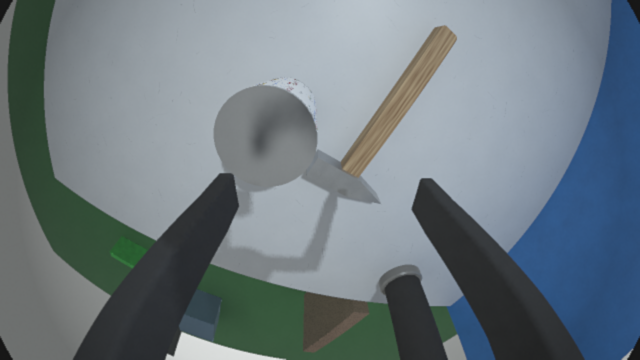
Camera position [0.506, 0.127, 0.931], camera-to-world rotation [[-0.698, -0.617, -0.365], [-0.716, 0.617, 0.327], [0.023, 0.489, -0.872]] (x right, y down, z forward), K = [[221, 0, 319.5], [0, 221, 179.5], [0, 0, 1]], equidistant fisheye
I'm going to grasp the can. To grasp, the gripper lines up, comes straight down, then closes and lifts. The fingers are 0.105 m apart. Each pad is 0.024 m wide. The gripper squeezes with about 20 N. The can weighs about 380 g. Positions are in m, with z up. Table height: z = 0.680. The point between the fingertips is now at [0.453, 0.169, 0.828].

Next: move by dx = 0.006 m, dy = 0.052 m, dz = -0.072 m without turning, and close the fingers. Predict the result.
The fingers miss it, and close on air.

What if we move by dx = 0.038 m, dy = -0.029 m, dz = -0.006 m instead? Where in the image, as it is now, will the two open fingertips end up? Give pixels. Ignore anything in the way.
[217, 107] and [416, 114]

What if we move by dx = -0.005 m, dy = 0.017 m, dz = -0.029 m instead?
[241, 188] and [385, 192]
